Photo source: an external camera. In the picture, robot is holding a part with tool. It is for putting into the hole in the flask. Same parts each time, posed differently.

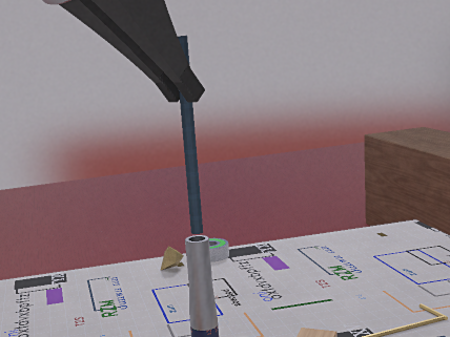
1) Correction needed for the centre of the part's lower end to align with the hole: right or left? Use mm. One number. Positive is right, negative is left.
-0.5

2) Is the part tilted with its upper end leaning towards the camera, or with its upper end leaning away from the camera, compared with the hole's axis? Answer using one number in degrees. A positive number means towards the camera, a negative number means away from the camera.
0
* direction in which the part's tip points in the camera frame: [0.10, 0.96, 0.24]

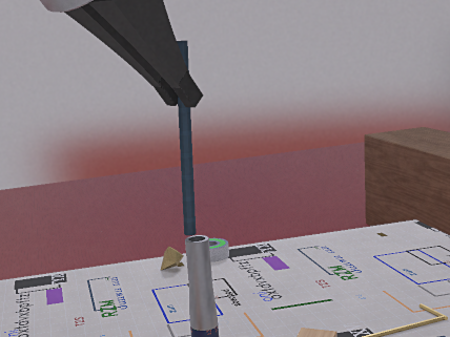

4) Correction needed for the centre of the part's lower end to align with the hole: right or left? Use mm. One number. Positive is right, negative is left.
4.4

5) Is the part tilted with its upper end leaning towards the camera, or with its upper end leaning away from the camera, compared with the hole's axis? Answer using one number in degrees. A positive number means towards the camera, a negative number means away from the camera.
2
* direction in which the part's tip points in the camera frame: [0.07, 0.96, 0.28]

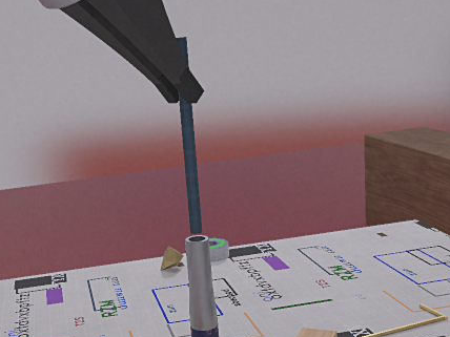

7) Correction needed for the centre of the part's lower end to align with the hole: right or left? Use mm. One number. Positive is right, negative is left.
0.0

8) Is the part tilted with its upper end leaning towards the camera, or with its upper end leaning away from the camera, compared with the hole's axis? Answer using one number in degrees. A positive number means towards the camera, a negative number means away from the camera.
0
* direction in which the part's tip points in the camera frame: [0.10, 0.96, 0.24]

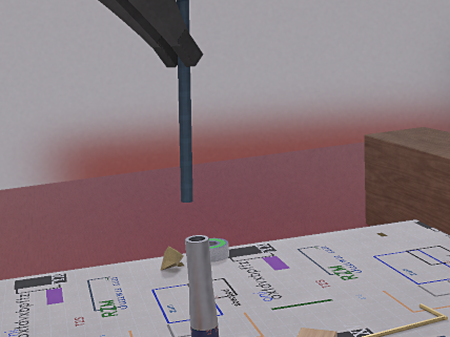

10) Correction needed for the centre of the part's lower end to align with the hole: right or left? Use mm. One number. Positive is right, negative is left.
4.6

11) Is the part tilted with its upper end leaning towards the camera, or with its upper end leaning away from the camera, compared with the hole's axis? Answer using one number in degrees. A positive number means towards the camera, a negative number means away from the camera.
-3
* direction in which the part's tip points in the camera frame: [0.04, 0.98, 0.20]

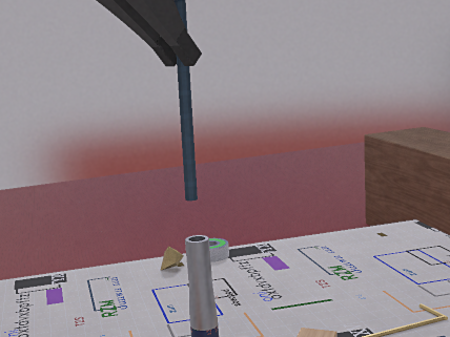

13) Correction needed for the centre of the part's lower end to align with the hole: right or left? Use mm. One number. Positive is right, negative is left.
1.5

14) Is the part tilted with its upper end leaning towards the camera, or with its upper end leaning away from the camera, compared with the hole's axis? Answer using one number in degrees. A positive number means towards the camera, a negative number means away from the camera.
-5
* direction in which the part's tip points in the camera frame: [0.08, 0.98, 0.16]

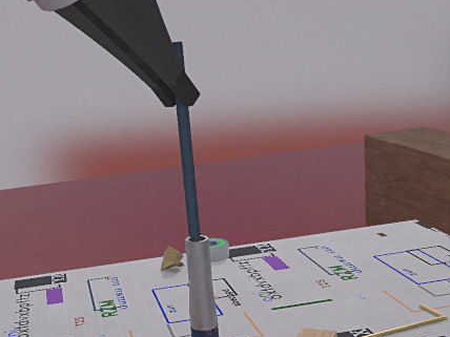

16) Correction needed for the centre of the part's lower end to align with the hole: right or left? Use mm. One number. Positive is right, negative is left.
1.3

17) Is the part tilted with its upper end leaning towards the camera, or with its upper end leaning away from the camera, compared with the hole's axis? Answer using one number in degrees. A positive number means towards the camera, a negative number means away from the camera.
-3
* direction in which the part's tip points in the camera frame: [0.11, 0.97, 0.19]

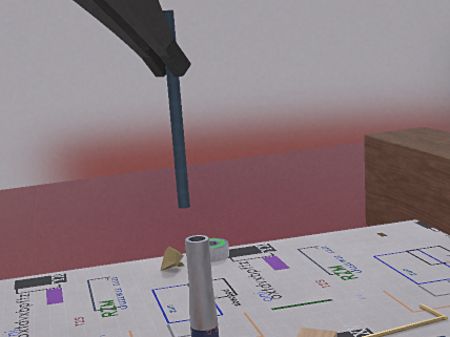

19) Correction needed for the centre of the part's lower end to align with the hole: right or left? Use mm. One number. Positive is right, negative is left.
6.8

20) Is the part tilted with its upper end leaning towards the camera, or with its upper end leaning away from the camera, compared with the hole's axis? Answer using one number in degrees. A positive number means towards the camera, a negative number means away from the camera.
0
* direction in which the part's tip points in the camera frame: [0.10, 0.96, 0.24]

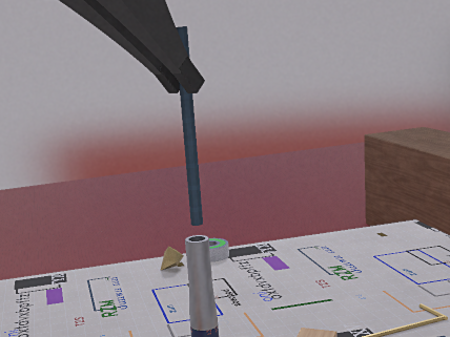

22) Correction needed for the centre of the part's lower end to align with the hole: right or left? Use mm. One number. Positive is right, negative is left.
-1.0

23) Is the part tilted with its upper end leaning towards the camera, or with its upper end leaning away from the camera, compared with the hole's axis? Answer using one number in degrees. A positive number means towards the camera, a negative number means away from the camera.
0
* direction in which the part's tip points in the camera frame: [0.10, 0.96, 0.24]
